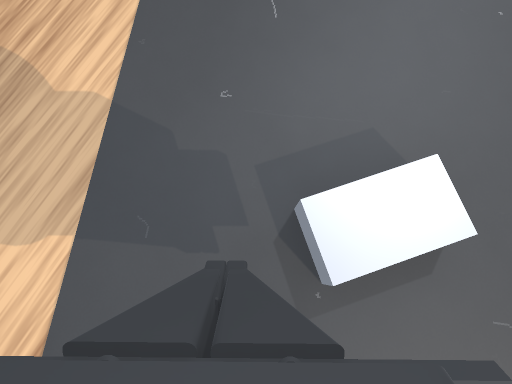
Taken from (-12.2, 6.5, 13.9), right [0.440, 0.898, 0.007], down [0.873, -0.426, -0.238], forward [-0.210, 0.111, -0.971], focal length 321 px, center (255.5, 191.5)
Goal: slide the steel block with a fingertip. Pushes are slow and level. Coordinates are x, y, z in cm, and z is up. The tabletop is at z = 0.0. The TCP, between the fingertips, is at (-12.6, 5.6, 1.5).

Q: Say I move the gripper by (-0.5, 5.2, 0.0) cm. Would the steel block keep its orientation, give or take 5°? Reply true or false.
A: false
